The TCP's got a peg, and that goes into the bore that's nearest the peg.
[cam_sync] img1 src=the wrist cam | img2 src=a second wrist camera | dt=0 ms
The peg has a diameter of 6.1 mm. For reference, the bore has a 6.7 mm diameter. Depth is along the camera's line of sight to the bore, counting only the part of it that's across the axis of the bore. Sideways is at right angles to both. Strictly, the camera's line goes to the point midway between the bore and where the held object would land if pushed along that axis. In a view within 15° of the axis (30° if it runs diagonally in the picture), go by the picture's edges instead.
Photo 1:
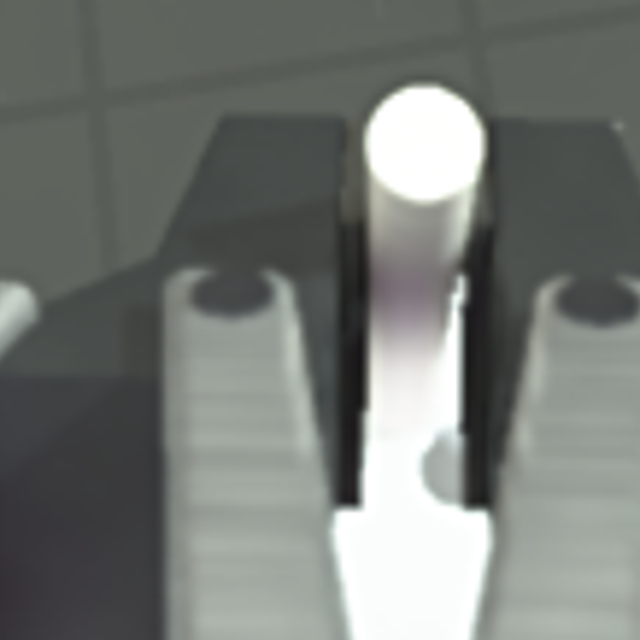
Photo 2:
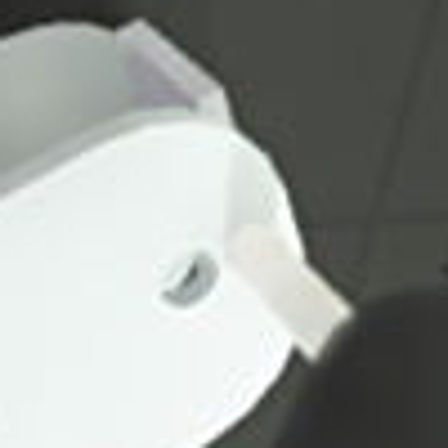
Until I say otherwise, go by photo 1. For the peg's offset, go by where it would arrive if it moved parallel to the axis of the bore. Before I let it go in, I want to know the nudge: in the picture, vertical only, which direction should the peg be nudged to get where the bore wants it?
Down

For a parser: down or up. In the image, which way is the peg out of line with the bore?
up

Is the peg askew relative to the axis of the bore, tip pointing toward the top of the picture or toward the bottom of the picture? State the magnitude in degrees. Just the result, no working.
1° down

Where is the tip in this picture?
(403, 394)

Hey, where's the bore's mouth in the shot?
(458, 465)

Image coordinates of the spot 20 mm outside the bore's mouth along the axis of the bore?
(454, 421)

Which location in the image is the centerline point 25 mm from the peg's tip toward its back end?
(409, 323)

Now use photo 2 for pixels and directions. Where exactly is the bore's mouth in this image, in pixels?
(190, 280)

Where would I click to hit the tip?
(249, 247)

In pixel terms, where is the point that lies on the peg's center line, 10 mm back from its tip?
(299, 301)

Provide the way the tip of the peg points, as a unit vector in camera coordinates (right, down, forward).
[-0.56, -0.45, 0.70]

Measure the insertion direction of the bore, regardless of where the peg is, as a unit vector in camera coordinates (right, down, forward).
[-0.57, -0.39, 0.72]

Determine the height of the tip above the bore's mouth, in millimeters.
0

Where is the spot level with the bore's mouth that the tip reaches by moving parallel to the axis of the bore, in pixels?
(248, 246)

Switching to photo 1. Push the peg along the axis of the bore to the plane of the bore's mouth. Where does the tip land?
(403, 395)

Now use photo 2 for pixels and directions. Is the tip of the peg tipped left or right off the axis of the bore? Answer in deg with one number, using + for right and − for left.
2
